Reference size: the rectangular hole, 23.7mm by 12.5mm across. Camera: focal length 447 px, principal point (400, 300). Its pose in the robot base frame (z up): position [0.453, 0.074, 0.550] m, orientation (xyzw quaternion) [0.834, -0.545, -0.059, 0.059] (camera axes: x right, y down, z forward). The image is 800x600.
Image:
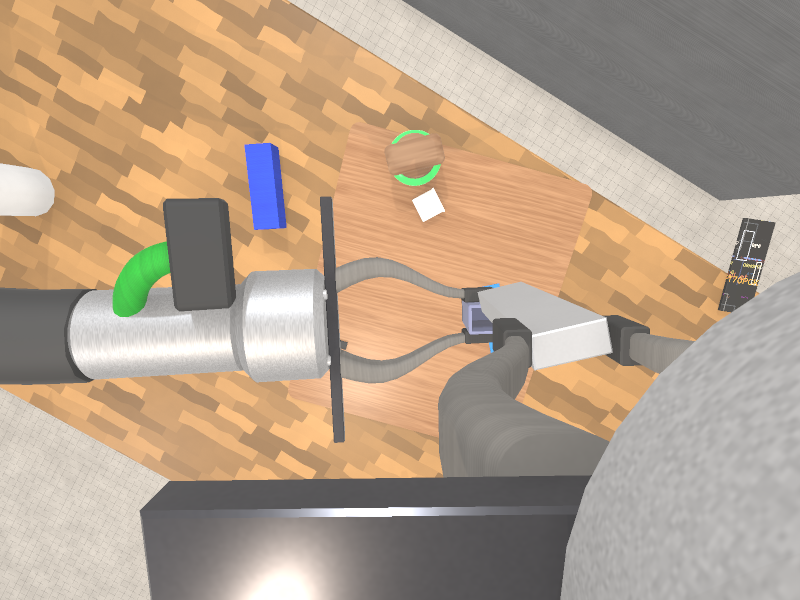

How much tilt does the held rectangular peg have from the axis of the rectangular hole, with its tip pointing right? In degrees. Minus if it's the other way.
0
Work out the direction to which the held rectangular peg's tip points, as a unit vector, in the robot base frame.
[-0.02, -0.01, -1.00]
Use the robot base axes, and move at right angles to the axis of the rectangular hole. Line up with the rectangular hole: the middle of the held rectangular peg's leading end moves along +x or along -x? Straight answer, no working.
-x
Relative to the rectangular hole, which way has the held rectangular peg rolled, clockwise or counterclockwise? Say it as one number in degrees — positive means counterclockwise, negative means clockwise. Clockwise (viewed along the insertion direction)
+12
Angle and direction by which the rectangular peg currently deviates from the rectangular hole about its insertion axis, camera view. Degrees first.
12° counterclockwise
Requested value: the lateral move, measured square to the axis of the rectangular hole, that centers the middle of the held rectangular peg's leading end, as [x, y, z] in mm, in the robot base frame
[-13.2, -6.9, 0.3]
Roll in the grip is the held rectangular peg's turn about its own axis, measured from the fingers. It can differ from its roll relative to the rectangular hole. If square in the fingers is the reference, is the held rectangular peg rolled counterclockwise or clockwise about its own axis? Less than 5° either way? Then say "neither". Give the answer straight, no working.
Counterclockwise
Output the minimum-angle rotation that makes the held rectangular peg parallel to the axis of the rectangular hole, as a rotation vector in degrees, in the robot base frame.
[0, 0, 0]
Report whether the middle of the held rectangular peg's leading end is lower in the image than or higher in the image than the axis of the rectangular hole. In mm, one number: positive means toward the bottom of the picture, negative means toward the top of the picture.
-14.9
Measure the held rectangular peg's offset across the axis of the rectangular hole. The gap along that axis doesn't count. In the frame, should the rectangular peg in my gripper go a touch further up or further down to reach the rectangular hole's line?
down
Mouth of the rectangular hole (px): (494, 319)
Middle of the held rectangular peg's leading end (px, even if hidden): (501, 296)
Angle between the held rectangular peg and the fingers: 0°
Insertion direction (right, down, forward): [0.03, -0.14, 0.99]
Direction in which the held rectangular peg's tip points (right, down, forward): [0.03, -0.14, 0.99]
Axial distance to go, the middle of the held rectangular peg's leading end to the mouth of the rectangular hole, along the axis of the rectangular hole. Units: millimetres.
Unclear from nearly end-on: about 5 to 30 mm. A side view would help.
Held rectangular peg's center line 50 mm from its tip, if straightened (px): (527, 314)
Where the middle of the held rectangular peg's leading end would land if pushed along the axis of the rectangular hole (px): (493, 291)
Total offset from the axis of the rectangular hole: 14.9 mm
